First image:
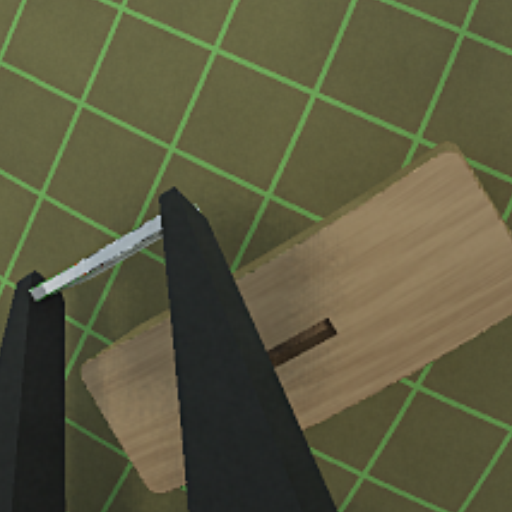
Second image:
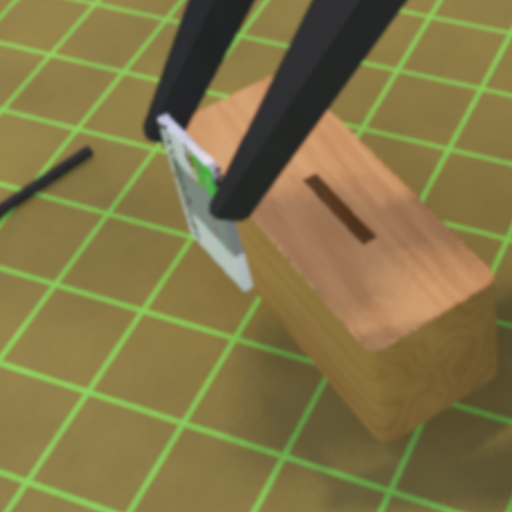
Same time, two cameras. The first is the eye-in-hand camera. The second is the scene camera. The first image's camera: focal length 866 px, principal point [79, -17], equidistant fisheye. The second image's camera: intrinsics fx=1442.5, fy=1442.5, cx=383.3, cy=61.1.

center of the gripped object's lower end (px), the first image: [144, 241]
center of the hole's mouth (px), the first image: [275, 357]
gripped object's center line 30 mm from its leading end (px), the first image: [100, 258]
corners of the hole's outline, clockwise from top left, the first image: [215, 378], [328, 317], [338, 333], [224, 393]
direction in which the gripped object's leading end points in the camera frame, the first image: [0.29, 0.20, 0.94]
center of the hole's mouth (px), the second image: [339, 208]
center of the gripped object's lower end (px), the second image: [221, 260]
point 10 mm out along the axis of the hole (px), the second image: [334, 177]
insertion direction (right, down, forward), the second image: [0.08, 0.76, 0.65]
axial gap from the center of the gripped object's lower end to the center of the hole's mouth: 11 mm
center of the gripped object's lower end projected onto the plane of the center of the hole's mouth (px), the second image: [229, 294]
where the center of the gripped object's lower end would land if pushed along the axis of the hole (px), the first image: [162, 232]
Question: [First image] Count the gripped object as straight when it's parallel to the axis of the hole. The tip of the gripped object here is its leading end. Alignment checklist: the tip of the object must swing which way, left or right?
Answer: right
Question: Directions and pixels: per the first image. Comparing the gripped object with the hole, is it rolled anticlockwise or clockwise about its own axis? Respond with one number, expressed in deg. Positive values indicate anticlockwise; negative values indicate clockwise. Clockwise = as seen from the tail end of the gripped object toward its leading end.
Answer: 0
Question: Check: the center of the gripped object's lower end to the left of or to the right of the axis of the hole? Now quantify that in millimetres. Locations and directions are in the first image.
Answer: left, 23 mm
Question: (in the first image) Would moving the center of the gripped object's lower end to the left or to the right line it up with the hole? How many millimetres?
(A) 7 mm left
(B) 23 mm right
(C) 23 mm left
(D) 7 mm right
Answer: B
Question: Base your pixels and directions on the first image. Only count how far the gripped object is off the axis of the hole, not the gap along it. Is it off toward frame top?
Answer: Yes
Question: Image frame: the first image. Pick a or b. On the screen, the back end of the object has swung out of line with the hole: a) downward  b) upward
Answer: b
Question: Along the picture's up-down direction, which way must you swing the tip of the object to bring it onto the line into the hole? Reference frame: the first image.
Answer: Upward
